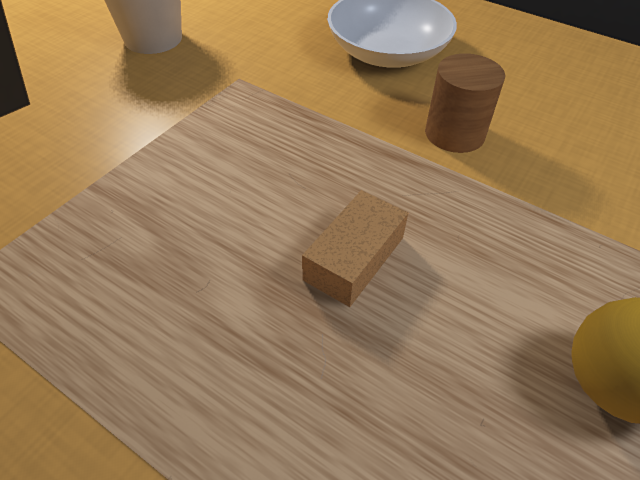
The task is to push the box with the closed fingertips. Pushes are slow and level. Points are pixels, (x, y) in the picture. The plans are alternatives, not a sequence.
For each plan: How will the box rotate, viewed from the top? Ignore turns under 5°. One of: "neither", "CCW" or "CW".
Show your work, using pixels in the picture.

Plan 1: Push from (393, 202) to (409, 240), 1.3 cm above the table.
Center of mass: (355, 246)
Looking along the push, its line passes 3.5 cm left of the center of mass.
Pushing on the left turns it clockwise.
Answer: CW

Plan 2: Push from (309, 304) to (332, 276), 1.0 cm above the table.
Center of mass: (355, 246)
The line of the push goes through the center of mass.
That leaves almost no lever to turn it.
Answer: neither

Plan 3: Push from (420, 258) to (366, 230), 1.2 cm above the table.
Center of mass: (355, 246)
Looking along the push, its line passes 1.6 cm right of the center of mass.
Pushing on the right turns it counterclockwise.
Answer: CCW

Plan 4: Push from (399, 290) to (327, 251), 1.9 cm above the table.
Center of mass: (355, 246)
Looking along the push, its line passes 1.8 cm left of the center of mass.
Pushing on the left turns it clockwise.
Answer: CW

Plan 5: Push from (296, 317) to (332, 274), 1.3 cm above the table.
Center of mass: (355, 246)
The line of the push goes through the center of mass.
That leaves almost no lever to turn it.
Answer: neither
